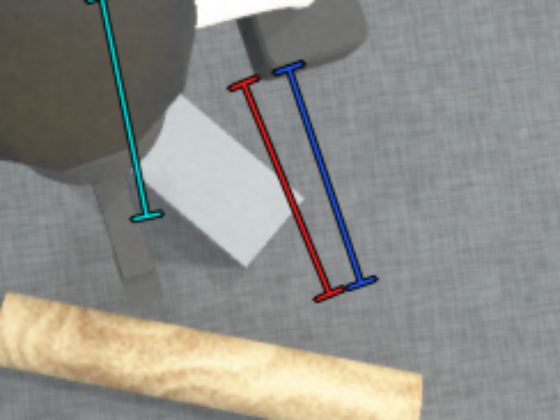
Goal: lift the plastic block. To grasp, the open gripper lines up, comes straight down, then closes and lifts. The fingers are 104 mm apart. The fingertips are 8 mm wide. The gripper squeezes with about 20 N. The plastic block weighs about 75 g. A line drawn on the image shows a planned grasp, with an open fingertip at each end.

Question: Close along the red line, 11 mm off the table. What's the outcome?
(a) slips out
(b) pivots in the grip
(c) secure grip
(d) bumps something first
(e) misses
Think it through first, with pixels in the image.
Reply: Open fingertips: (243, 83) and (329, 294)
Way in: clear.
The fingers overlap it by 11 mm from their tips.
They meet a corner or a slope.
That's too steep for friction to hold.
Answer: a
